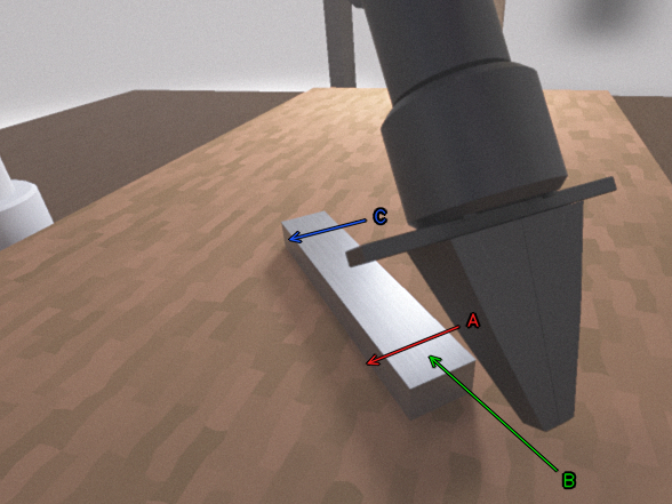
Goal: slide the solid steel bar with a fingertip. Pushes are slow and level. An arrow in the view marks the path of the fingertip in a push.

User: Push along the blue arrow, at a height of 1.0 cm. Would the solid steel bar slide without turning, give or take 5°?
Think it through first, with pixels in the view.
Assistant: The push goes from [365, 220] to [290, 239].
In the view, it goes mostly left.
The center of mass is at [355, 288].
The push's line passes above the center of mass.
Pushing left, above the center of mass, turns it counterclockwise.
Answer: No.
